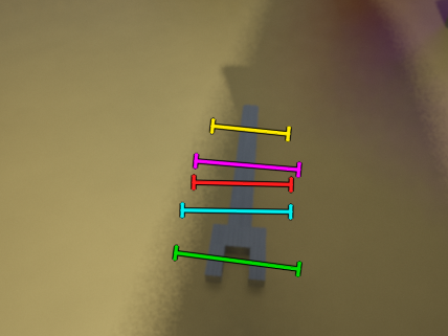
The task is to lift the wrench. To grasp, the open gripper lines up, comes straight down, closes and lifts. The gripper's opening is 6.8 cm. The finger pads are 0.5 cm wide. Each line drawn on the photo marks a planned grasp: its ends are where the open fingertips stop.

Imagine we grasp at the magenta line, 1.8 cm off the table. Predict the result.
The fingers miss it, and close on air.
